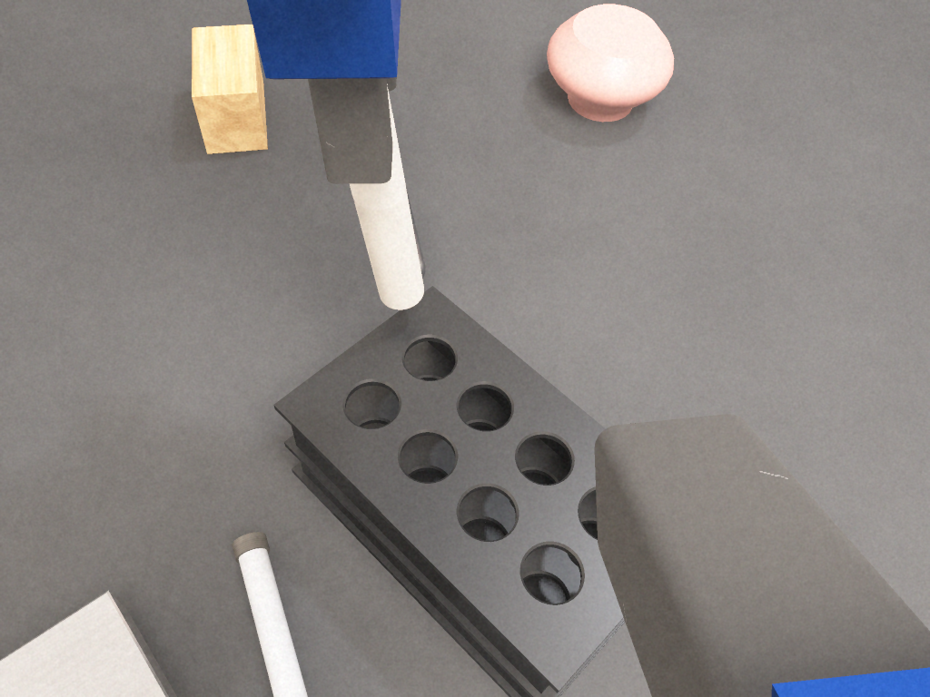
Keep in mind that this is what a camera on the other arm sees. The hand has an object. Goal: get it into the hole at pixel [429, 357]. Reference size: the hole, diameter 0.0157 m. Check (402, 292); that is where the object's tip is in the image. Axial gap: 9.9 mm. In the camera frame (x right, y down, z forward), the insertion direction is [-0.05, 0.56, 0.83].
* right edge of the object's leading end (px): (422, 291)
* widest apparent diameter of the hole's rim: 52 px
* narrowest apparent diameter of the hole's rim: 43 px
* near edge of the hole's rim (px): (430, 379)
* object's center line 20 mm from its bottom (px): (393, 253)
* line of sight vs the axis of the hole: 33.2°
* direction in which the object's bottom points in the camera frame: [0.06, 0.50, 0.86]
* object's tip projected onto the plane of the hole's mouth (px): (402, 311)
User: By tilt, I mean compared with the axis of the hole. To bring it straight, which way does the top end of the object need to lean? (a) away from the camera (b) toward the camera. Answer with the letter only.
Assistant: a
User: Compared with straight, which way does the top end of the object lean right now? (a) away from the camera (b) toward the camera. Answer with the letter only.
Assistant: b
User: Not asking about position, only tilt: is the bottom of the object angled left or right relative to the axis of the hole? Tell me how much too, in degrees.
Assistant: 6.5° right
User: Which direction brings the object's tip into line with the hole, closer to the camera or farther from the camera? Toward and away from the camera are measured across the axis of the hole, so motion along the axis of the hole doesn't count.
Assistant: closer
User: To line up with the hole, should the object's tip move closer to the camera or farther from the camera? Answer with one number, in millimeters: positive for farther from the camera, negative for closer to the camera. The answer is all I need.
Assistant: -17.0
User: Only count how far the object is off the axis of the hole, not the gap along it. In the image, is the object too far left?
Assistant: Yes
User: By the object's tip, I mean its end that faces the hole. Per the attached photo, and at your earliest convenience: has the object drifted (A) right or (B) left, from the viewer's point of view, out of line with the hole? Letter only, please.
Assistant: B
